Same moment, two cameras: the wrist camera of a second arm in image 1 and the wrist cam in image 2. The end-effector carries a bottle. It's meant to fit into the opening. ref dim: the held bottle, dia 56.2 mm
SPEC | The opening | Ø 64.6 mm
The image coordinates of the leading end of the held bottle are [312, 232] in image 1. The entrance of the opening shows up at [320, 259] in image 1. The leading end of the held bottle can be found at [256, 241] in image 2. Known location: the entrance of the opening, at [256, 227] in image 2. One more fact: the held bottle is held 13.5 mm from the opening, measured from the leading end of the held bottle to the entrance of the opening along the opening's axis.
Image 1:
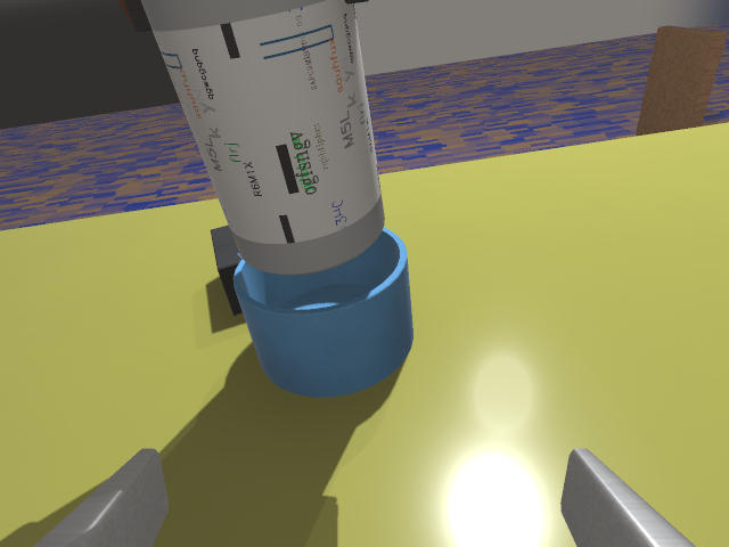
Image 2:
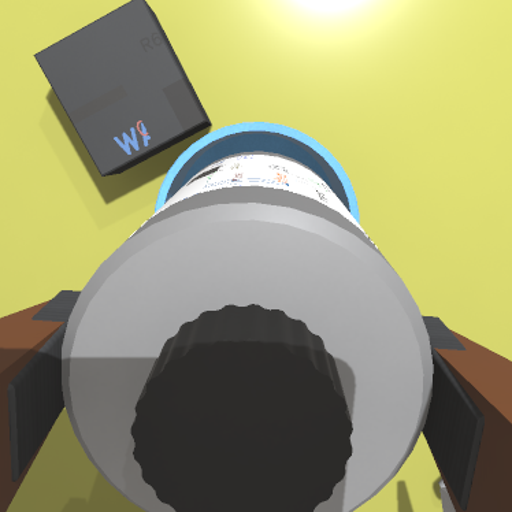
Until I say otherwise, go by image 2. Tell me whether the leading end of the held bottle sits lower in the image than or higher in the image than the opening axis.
Lower
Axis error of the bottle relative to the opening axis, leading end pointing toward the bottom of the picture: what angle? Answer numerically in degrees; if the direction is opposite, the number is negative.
-4.1
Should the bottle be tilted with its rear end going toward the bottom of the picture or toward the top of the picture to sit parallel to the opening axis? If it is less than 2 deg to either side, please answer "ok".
Up
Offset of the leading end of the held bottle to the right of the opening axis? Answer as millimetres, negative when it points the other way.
0
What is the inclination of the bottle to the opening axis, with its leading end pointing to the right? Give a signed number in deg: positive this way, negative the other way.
1.3
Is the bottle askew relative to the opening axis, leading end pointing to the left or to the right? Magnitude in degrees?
1.3 deg right
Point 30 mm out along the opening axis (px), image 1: [305, 190]
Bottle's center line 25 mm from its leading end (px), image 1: [296, 172]
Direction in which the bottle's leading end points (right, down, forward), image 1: [0.15, 0.79, 0.60]
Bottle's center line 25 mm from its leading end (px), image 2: [255, 262]
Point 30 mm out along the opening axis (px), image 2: [257, 242]
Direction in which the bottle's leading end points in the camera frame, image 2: [0.02, -0.26, 0.96]
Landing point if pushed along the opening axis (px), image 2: [256, 234]
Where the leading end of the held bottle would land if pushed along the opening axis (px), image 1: [318, 262]
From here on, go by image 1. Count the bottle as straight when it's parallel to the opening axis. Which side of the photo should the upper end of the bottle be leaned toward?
The right.
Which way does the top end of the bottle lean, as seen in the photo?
Left
